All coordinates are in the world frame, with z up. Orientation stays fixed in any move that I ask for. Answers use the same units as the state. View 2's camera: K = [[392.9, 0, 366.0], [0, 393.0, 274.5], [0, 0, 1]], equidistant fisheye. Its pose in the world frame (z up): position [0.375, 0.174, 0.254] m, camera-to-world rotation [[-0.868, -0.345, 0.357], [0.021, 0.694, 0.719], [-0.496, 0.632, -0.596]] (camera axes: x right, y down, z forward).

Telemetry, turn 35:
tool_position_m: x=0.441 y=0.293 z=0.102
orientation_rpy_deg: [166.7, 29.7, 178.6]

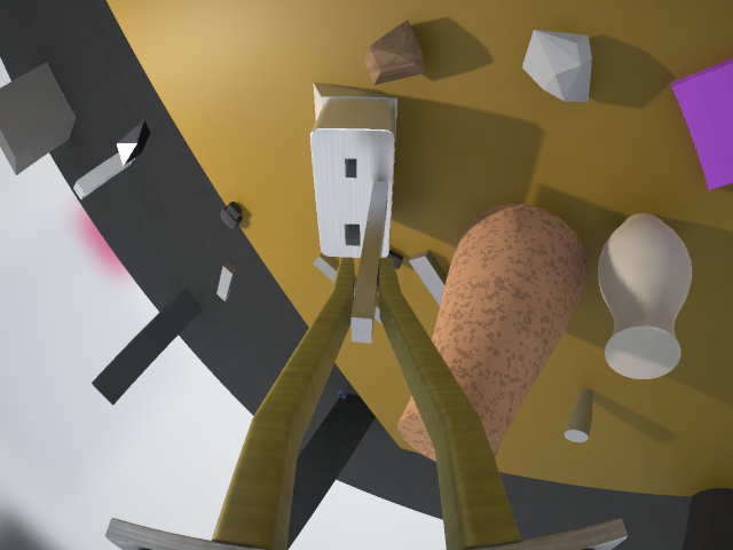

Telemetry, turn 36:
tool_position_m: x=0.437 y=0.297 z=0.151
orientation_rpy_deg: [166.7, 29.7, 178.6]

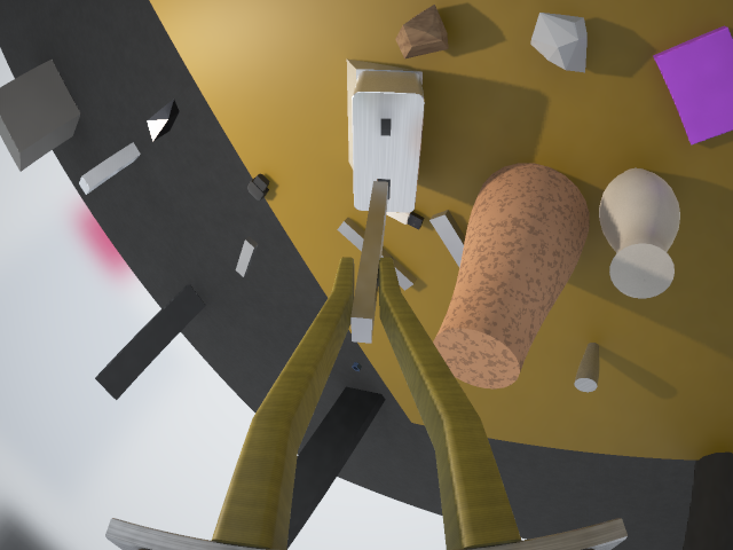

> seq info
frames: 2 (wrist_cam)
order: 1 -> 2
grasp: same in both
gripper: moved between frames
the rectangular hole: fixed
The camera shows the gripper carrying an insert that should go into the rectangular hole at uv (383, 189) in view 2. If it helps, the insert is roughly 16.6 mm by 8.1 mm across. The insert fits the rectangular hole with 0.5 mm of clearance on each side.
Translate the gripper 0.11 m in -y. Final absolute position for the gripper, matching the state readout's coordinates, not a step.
x=0.437 y=0.187 z=0.151
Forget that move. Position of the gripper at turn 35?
x=0.441 y=0.293 z=0.102
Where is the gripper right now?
x=0.437 y=0.297 z=0.151
